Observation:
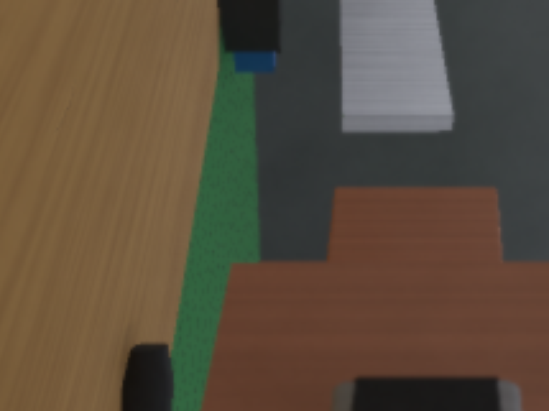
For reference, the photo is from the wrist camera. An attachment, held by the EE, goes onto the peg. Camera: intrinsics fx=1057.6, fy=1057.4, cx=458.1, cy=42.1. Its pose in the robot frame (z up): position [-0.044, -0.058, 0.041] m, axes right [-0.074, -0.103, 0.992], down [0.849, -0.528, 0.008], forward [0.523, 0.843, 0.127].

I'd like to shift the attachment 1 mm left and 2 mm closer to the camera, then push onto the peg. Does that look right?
Not yet. Swing the attachment's rear end 5° right and 2° closer to the camera, pivoting on its leading end. Roll it 3° clockwise, as seen from its rear end. Then make that move, and slide it straight on.
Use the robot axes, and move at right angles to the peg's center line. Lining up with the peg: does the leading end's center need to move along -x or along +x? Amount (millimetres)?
-x, 2 mm
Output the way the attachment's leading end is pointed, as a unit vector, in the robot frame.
[-0.05, 1.00, 0.08]
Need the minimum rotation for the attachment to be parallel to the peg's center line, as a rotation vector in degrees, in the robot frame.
[-4, 0, -3]
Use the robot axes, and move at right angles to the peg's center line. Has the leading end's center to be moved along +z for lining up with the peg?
No
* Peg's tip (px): [398, 123]
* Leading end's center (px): [416, 208]
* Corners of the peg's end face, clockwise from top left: [342, 115], [453, 115], [451, 130], [342, 131]
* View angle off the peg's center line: 36°
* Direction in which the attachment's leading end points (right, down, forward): [-0.02, -0.56, 0.83]
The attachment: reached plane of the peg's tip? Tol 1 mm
No
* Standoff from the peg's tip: 13 mm
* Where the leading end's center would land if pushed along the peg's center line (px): [408, 134]
